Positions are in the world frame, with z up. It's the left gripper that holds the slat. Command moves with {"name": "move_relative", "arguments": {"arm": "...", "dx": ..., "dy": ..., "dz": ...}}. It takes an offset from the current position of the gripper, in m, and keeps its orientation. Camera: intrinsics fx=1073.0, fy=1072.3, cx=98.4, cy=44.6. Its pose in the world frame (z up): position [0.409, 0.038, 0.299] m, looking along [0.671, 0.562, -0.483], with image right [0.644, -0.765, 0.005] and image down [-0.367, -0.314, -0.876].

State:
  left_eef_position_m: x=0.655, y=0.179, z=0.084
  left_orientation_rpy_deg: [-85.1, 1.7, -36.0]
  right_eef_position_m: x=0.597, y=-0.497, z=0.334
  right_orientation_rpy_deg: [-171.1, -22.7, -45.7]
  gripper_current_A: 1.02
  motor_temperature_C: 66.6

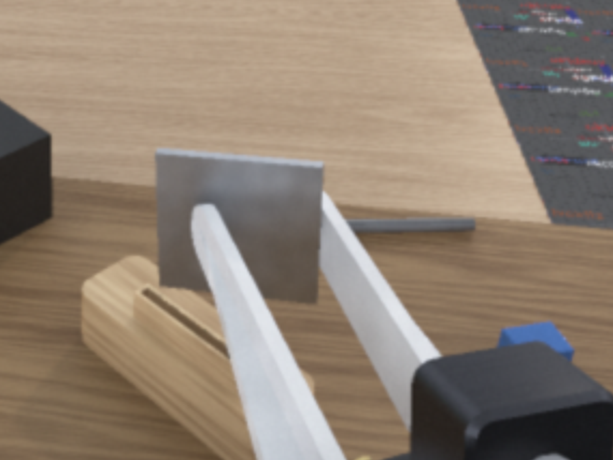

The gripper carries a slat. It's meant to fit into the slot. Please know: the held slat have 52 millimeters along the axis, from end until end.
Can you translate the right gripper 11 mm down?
{"name": "move_relative", "arguments": {"arm": "right", "dx": 0.000, "dy": 0.000, "dz": -0.011}}
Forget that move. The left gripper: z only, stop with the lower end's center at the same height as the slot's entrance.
{"name": "move_relative", "arguments": {"arm": "left", "dx": 0.000, "dy": 0.000, "dz": -0.019}}
